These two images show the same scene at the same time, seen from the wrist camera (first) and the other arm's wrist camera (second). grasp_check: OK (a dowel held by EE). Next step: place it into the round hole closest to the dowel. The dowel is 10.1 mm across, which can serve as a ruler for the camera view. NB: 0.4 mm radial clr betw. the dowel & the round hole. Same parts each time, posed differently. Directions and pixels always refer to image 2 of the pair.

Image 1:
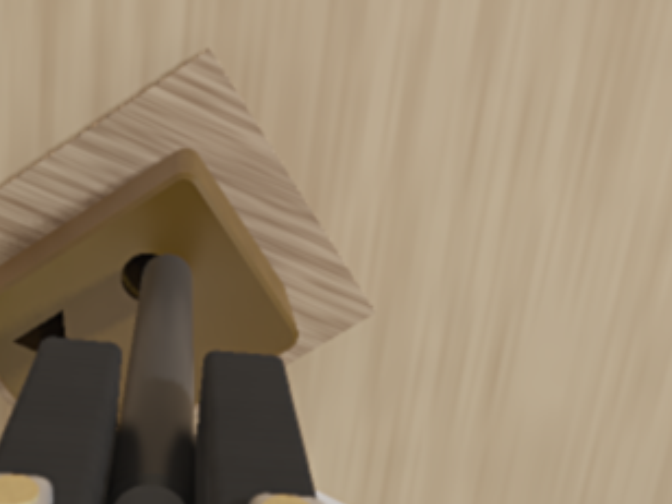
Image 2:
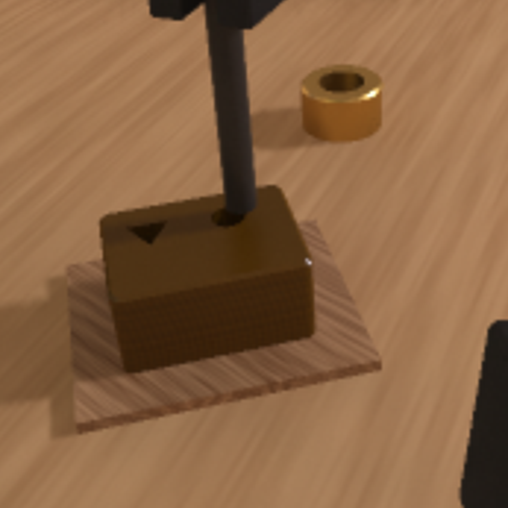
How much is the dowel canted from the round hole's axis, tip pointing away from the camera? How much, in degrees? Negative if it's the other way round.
0

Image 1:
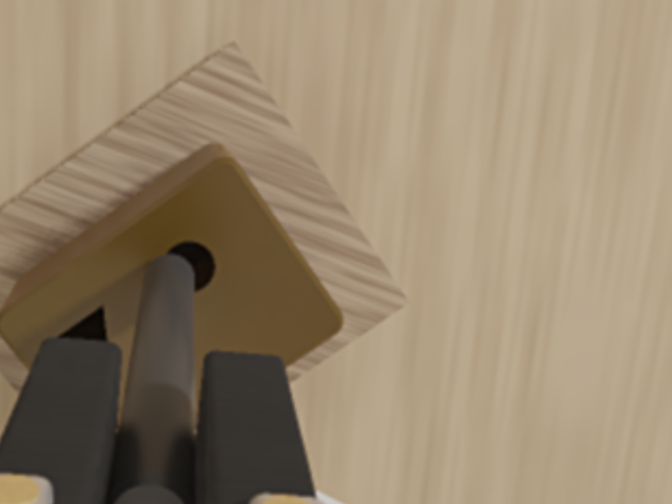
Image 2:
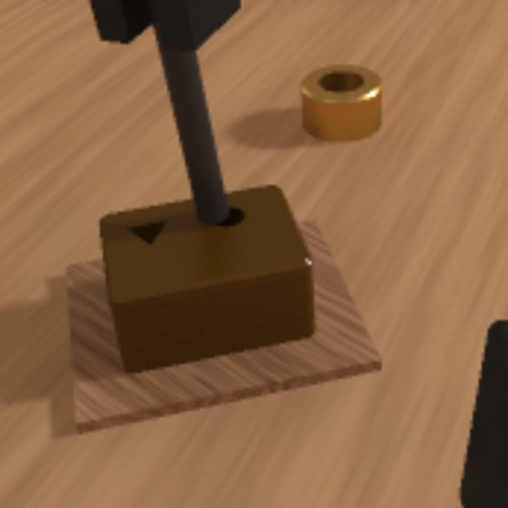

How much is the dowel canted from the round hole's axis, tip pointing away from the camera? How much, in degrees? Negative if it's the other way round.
2

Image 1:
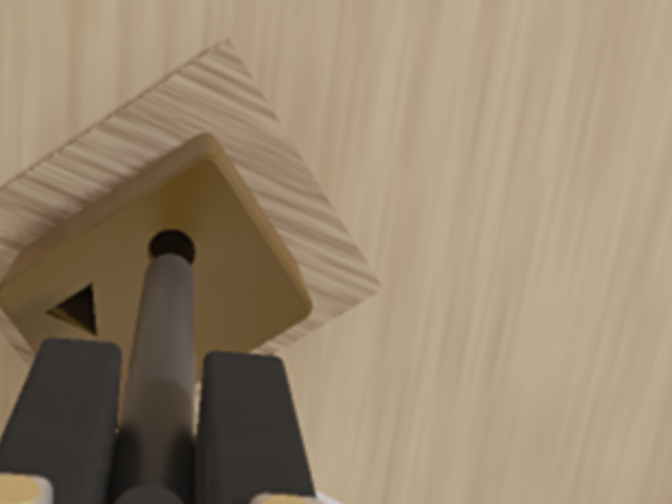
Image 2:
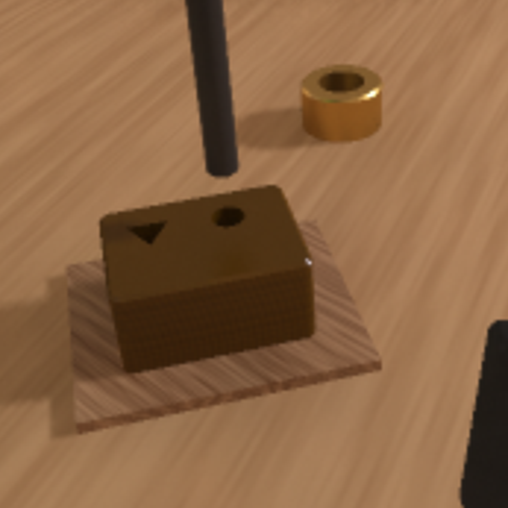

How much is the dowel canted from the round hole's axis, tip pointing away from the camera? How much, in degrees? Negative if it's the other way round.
0

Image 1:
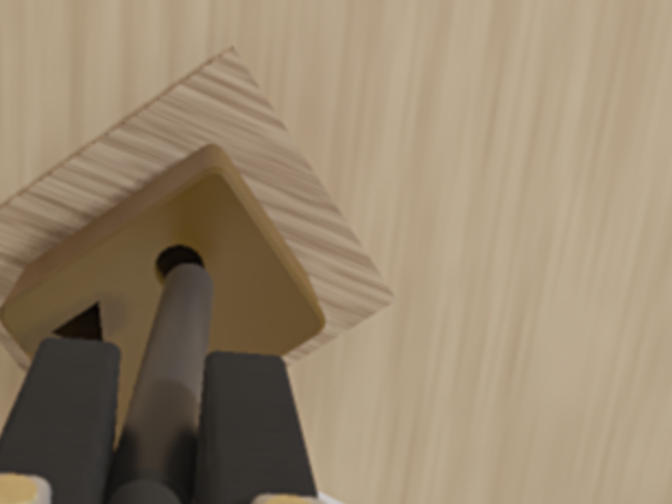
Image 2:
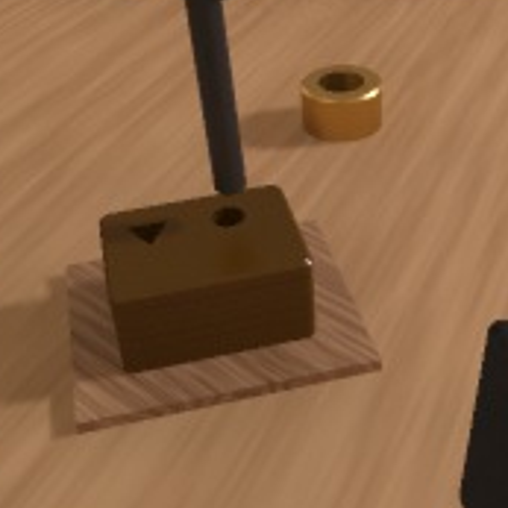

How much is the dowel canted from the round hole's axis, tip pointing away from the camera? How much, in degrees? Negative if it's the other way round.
-3

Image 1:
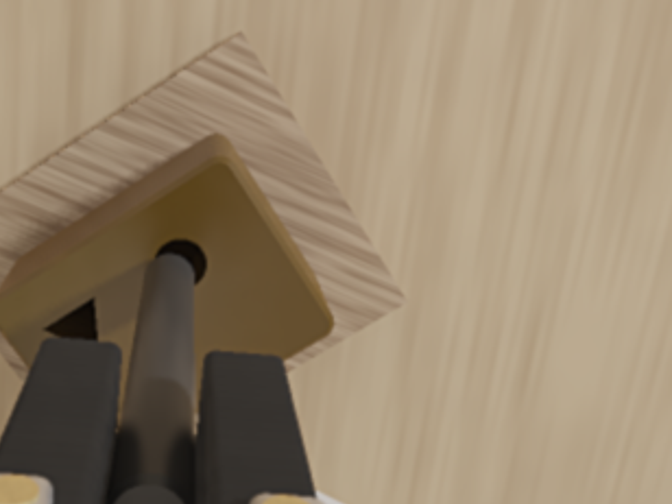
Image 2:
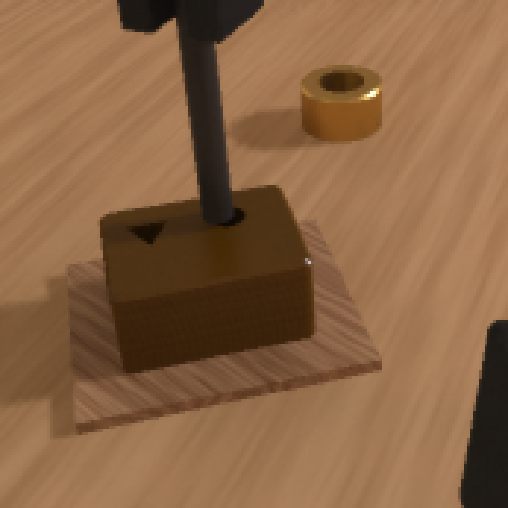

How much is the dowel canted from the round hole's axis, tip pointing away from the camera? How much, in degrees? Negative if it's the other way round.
0
